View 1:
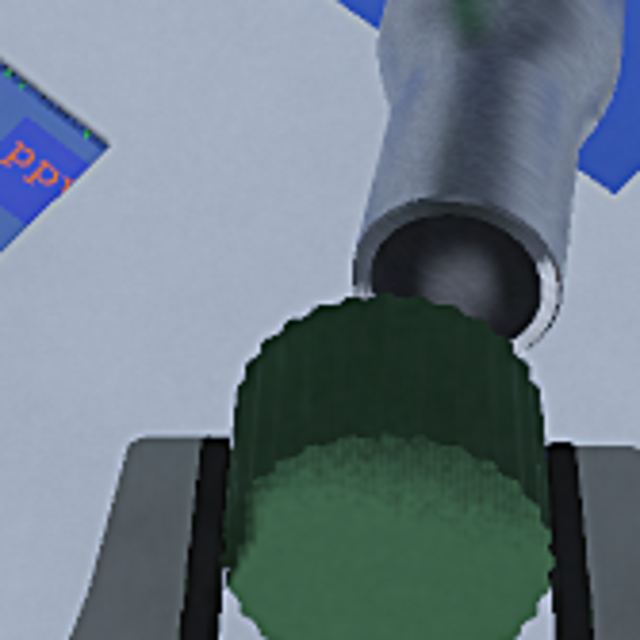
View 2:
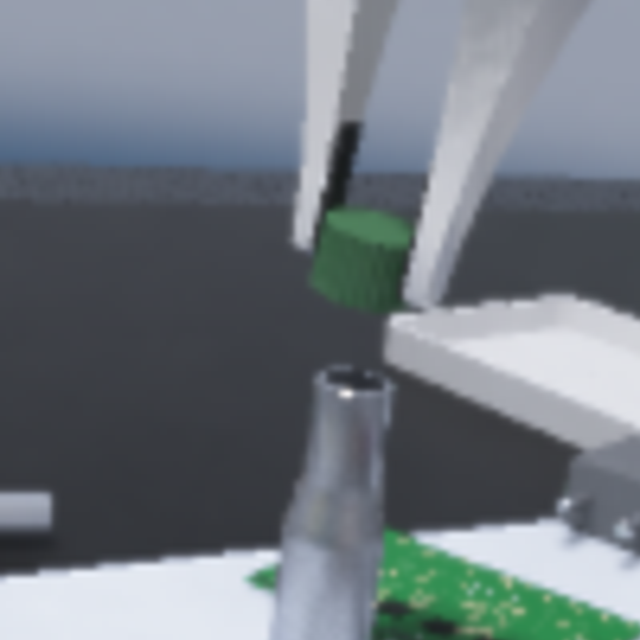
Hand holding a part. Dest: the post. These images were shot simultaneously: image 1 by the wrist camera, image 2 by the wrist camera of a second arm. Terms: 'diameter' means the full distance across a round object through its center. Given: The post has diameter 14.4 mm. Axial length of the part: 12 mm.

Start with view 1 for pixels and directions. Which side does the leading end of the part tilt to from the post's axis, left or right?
Left
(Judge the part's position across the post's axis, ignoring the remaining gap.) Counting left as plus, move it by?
-2.7 mm
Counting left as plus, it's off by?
2.7 mm
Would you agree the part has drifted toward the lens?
Yes
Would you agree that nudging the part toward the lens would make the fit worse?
Yes
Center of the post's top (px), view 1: (455, 284)
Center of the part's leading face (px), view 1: (388, 415)
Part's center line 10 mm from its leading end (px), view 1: (387, 531)
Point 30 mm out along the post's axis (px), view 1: (396, 607)
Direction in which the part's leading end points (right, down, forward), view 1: [0.05, -0.46, 0.89]
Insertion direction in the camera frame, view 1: [0.18, -0.45, 0.87]
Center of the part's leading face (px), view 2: (362, 291)
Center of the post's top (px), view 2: (355, 380)
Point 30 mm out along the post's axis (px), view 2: (377, 219)
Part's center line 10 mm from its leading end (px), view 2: (375, 240)
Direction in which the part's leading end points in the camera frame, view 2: [-0.20, 0.90, 0.39]
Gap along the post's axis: 15.9 mm
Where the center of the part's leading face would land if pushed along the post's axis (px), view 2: (350, 375)
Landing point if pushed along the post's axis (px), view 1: (420, 261)
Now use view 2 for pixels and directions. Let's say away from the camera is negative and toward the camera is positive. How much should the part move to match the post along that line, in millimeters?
+2.8 mm
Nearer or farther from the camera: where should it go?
nearer
